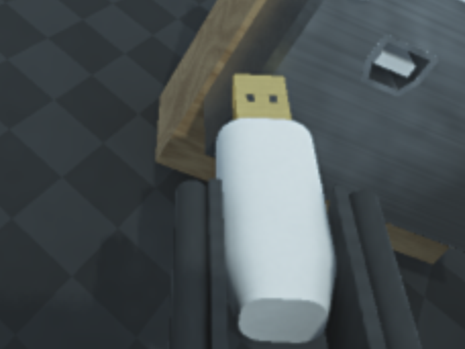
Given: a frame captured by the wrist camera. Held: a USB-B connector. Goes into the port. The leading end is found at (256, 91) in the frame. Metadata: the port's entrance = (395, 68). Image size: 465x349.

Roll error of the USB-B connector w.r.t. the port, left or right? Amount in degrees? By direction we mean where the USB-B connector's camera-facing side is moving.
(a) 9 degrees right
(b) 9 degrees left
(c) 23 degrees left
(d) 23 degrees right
c
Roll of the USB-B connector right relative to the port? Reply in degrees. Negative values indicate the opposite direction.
-23
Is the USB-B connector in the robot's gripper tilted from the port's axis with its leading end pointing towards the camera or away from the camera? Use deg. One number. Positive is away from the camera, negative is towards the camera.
-1
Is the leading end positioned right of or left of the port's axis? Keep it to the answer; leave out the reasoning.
left
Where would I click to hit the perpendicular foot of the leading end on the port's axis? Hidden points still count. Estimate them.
(400, 79)
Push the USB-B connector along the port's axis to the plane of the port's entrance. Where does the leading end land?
(255, 80)
